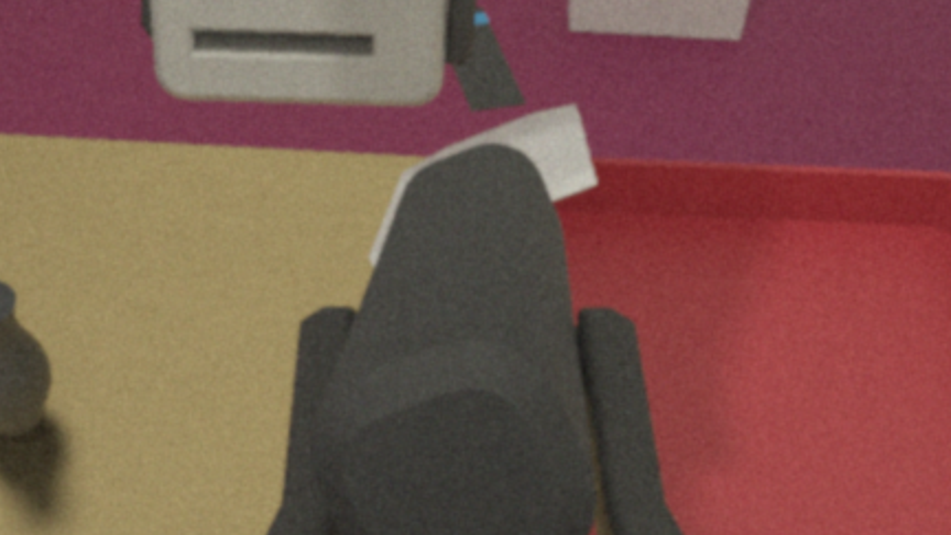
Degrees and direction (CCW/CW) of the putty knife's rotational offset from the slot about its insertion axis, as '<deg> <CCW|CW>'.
24 CCW
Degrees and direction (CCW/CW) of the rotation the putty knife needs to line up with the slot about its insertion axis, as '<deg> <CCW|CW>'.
24 CW
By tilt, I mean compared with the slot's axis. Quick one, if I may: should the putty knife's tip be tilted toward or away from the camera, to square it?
Toward
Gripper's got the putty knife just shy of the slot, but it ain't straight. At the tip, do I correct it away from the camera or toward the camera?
Toward
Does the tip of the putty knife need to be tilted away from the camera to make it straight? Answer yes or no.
no
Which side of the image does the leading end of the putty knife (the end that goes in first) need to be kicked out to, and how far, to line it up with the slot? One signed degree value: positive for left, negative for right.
3°
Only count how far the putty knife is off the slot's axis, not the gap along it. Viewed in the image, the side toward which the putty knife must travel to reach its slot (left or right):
Left
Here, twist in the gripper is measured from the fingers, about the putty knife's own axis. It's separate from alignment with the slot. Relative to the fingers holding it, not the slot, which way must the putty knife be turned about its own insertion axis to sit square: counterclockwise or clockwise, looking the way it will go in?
Clockwise
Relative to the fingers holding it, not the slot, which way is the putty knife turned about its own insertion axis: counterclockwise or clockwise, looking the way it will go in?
Counterclockwise
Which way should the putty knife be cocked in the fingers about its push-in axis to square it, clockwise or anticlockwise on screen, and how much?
clockwise, 23°
